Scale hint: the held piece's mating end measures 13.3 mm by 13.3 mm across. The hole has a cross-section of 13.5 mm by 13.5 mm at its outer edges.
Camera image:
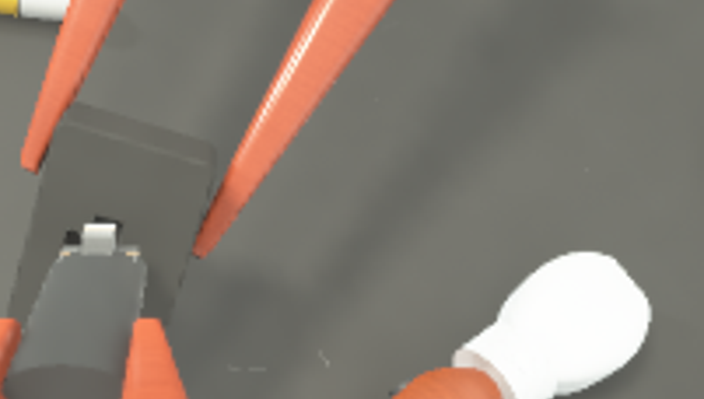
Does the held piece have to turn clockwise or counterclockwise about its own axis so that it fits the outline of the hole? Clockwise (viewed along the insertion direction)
clockwise
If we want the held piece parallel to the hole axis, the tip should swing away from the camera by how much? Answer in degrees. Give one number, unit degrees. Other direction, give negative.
0
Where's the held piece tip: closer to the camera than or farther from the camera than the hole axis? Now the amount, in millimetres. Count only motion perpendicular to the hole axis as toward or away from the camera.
closer, 1.5 mm
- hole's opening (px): (99, 254)
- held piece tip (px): (102, 259)
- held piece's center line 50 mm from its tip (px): (71, 364)
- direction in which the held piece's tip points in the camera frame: [0.00, -0.37, 0.93]
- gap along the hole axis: 6.7 mm
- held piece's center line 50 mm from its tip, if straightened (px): (71, 364)
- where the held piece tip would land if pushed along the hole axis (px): (105, 248)
